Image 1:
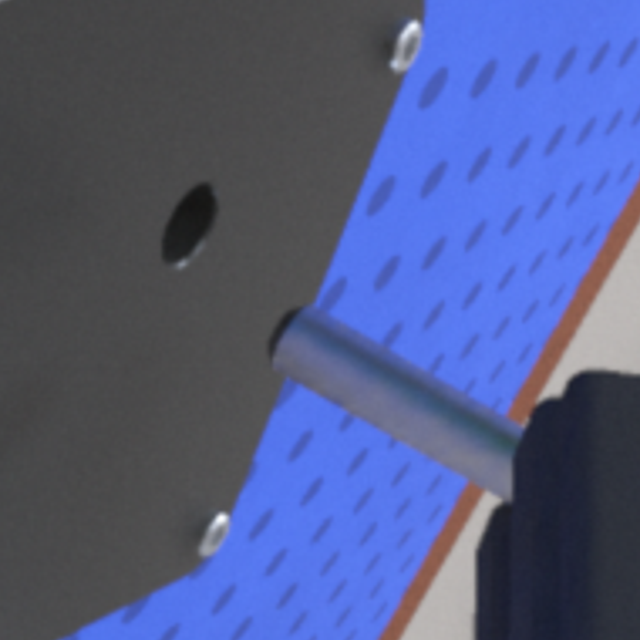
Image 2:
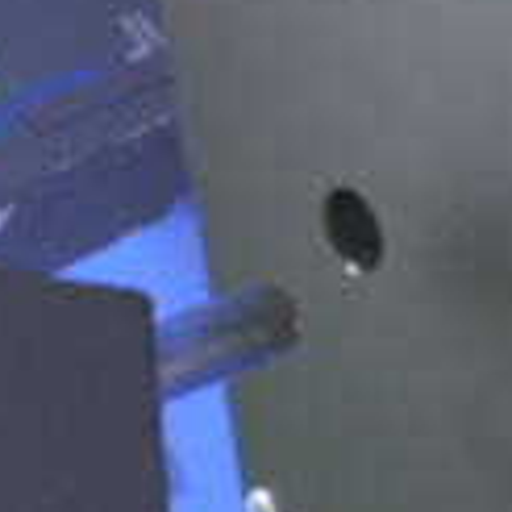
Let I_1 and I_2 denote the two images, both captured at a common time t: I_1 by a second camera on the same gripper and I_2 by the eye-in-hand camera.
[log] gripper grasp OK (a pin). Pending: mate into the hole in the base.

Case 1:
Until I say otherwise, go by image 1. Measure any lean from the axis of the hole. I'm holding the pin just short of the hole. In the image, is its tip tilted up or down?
Up
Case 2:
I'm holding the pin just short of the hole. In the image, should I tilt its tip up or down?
Down
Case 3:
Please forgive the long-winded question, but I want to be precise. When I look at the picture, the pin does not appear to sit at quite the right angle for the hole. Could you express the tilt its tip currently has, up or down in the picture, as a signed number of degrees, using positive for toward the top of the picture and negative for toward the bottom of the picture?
+2.7°
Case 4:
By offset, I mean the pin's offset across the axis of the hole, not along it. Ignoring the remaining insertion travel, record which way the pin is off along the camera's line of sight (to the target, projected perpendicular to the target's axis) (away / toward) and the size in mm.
Toward, 1.0 mm
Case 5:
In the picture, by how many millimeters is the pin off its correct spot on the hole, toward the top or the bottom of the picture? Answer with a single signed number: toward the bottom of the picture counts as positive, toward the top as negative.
+3.6 mm
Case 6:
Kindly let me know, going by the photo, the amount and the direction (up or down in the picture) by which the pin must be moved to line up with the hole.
Up, 3.6 mm
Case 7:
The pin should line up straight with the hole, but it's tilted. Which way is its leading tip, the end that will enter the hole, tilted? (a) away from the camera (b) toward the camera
b
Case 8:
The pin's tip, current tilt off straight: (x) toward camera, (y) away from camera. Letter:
x
